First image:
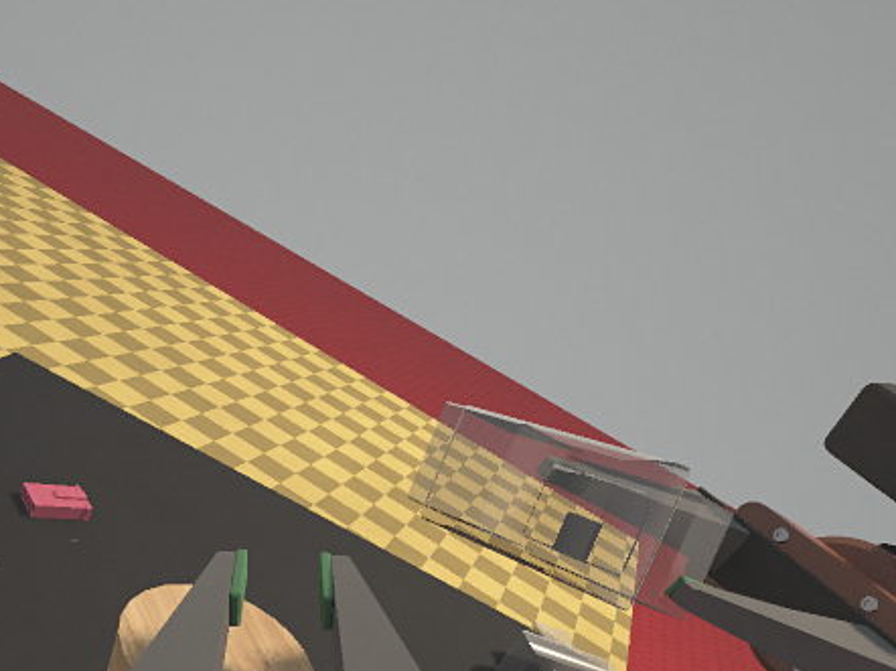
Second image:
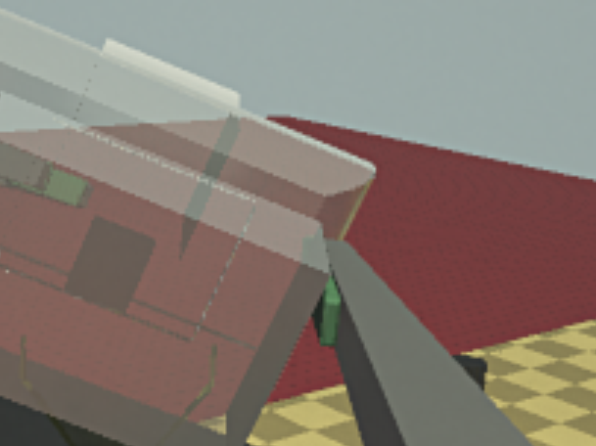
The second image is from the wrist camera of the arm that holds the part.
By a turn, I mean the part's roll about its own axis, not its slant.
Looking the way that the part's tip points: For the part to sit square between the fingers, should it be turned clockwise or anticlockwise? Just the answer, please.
anticlockwise

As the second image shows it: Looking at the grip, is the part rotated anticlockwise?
no

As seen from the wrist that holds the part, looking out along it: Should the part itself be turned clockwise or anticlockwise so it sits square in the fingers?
anticlockwise
